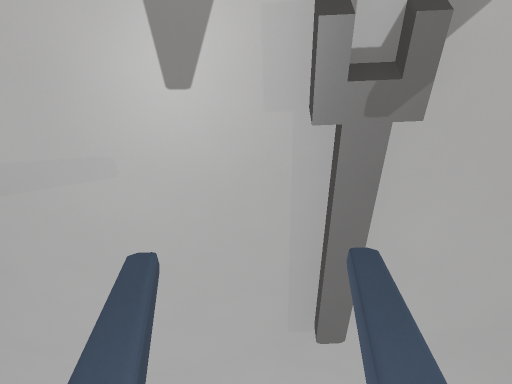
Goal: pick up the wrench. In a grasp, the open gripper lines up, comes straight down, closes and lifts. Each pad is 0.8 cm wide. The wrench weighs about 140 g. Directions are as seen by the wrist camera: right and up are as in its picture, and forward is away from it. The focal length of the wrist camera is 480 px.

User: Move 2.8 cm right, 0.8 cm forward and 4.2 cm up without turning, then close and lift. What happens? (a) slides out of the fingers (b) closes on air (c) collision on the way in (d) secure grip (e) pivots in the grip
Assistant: d
